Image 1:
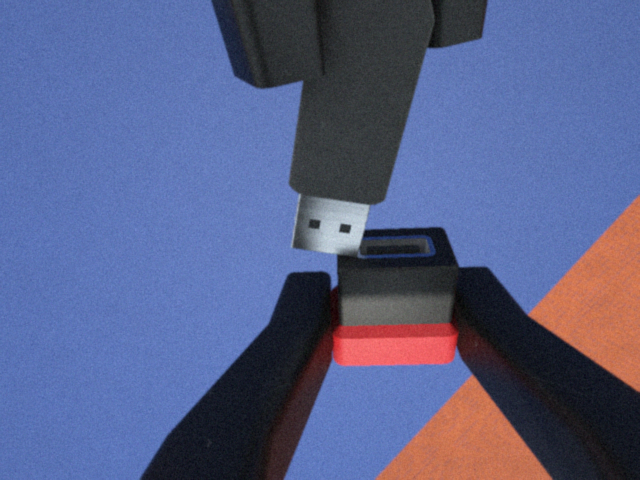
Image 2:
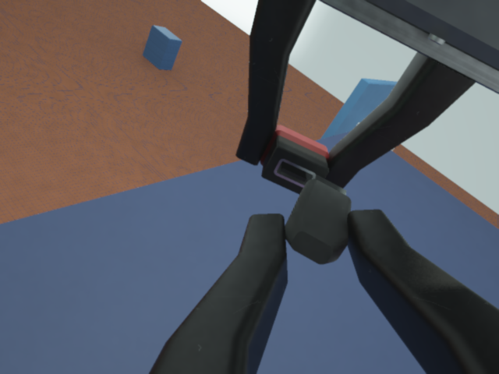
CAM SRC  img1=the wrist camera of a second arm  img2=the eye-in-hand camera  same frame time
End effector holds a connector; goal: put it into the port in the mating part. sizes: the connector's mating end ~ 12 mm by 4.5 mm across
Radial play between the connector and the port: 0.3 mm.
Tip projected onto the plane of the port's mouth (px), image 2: [328, 185]
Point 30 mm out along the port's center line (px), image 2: [296, 215]
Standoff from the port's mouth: 1.4 mm
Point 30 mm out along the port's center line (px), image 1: [401, 78]
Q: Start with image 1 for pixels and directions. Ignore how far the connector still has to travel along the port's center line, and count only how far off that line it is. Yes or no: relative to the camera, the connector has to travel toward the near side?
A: No
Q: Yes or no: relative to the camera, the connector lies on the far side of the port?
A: No
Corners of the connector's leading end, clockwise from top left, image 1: [291, 234], [356, 244], [357, 258], [290, 248]
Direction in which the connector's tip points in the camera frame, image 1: [-0.16, 0.82, 0.55]
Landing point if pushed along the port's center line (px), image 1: [324, 252]
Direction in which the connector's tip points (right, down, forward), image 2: [0.29, -0.33, 0.90]
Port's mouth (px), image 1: [393, 246]
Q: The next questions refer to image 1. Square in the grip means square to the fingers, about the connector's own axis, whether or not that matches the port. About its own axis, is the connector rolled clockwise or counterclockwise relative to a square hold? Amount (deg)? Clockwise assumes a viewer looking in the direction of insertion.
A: Clockwise, 29°
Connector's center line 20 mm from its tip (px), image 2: [322, 208]
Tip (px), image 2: [328, 187]
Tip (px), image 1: [324, 246]
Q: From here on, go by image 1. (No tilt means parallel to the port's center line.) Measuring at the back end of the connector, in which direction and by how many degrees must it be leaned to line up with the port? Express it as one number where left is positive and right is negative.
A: +12°
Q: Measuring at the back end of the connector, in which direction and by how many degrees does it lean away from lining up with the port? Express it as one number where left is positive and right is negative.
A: -12°
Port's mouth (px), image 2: [294, 173]
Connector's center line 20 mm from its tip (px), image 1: [345, 142]
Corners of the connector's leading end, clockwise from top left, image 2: [316, 174], [346, 190], [340, 200], [310, 184]
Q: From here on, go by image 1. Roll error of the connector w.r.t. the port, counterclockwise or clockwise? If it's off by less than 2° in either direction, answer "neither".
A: neither
